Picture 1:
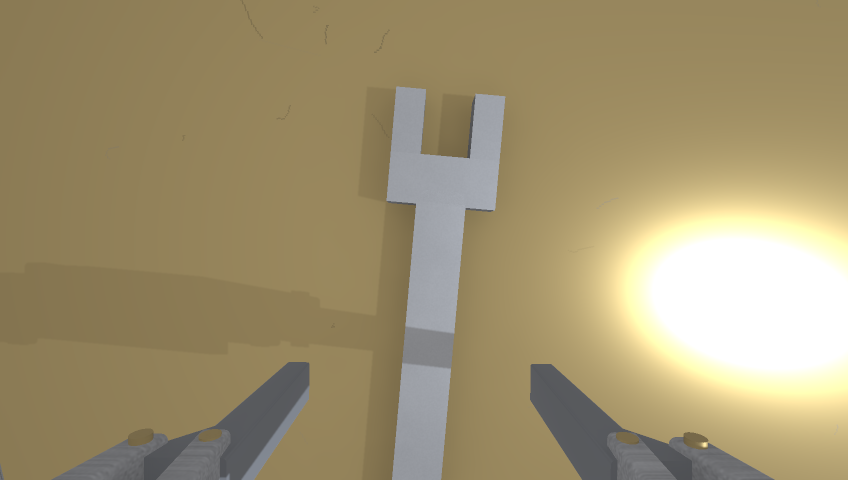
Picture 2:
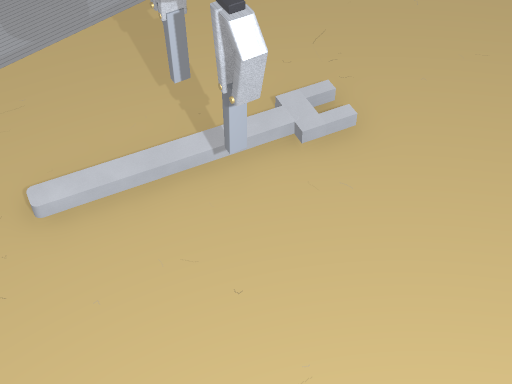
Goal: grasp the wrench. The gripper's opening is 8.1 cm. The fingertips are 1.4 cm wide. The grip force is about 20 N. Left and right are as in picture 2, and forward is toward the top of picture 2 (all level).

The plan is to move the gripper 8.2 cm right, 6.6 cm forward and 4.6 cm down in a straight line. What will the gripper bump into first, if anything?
The wrench
